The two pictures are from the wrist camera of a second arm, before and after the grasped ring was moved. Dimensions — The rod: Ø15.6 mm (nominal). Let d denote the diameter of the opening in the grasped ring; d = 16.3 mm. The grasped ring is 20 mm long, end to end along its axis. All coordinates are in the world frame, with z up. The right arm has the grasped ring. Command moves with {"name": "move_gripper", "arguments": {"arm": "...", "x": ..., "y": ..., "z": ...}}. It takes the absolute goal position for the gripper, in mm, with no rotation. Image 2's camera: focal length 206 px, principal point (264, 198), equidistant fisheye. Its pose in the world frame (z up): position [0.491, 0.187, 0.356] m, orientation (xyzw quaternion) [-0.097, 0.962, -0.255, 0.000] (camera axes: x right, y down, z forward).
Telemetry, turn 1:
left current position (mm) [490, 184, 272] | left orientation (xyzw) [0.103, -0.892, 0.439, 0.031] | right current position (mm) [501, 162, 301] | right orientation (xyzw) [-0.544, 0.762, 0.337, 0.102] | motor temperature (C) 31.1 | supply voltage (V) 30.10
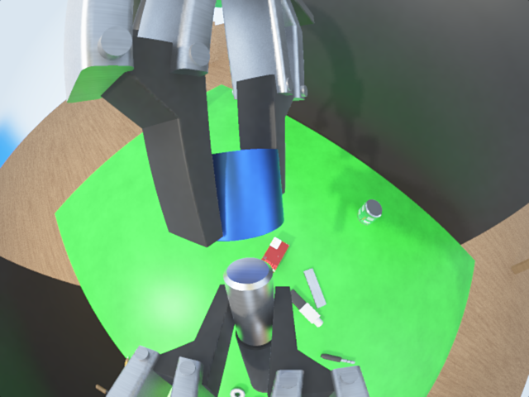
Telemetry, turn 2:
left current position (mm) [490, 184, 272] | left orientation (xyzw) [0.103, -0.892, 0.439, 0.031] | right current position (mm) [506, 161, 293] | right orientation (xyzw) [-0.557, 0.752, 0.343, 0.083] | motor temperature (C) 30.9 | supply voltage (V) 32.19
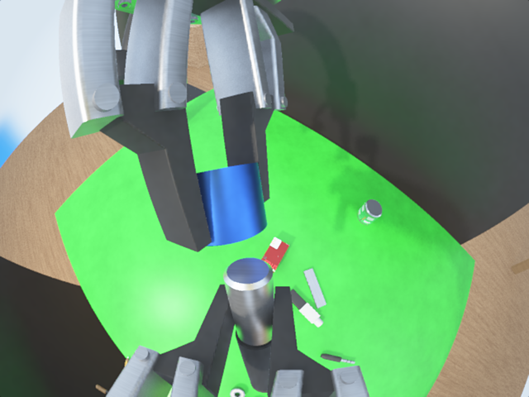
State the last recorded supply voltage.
32.19 V
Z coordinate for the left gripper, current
272
